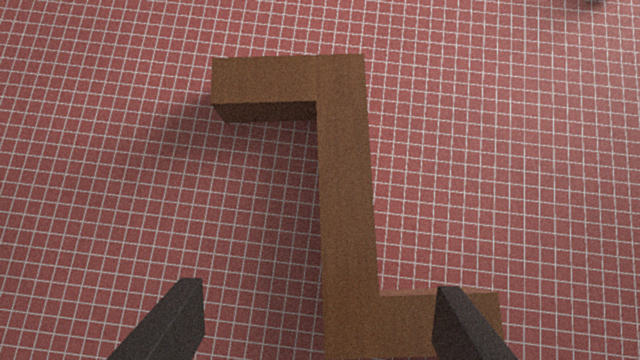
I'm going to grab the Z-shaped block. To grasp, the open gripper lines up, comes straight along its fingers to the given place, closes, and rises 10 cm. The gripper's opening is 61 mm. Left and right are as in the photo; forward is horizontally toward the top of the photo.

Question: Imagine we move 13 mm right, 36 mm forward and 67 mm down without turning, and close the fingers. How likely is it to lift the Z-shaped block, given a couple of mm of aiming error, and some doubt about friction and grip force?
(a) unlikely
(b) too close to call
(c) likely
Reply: b
